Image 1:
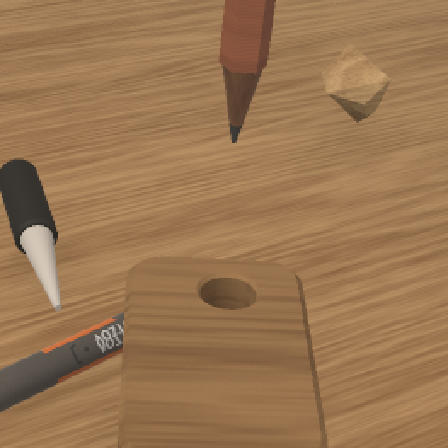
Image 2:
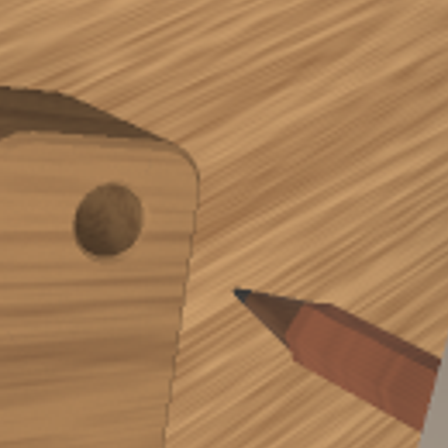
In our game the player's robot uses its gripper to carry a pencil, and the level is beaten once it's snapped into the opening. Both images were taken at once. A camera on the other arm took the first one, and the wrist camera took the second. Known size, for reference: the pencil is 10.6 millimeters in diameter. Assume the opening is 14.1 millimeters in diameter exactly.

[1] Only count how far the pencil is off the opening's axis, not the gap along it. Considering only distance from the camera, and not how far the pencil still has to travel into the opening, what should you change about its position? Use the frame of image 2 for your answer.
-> Move it farther from the camera
